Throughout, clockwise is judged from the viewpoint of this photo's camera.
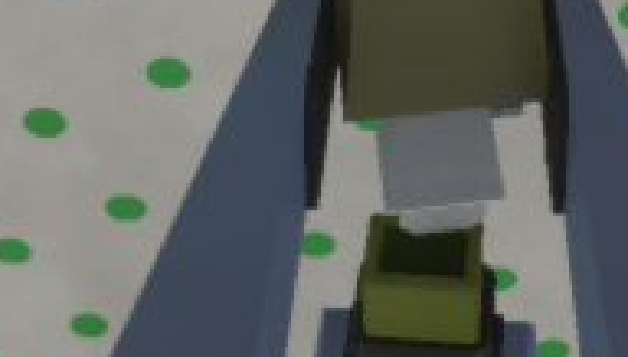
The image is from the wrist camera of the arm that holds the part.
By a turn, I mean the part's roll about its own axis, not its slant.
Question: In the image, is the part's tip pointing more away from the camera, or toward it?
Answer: Away
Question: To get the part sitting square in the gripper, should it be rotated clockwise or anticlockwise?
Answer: Clockwise
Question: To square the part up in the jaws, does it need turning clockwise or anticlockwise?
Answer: Clockwise
